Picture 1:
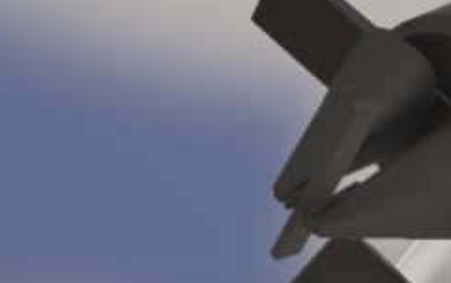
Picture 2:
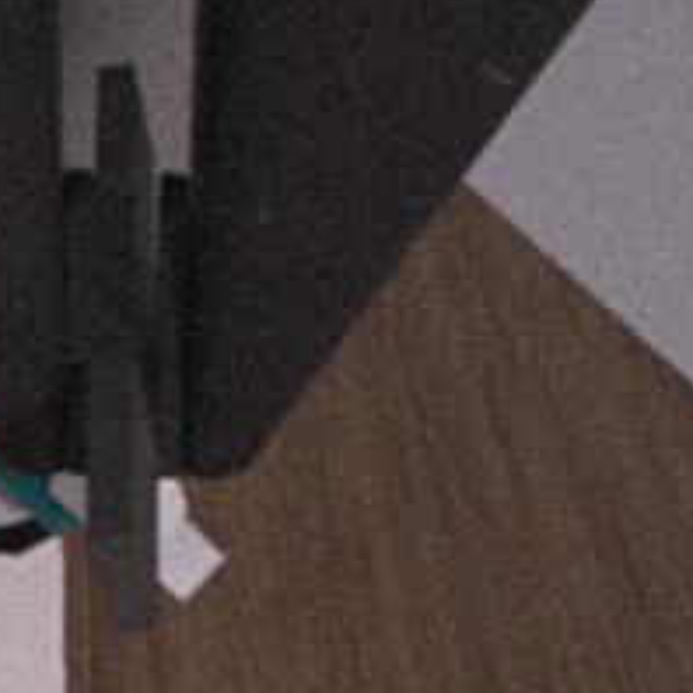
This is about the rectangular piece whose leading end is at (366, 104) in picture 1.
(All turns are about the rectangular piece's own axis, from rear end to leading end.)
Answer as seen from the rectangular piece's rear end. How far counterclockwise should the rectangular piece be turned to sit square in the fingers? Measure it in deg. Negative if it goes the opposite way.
-13
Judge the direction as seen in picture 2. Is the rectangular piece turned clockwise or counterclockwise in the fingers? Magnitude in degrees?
counterclockwise, 13 degrees
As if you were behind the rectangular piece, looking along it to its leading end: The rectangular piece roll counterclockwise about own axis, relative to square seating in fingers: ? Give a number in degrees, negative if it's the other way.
13
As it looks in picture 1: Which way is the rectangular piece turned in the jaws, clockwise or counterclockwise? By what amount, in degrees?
clockwise, 13 degrees
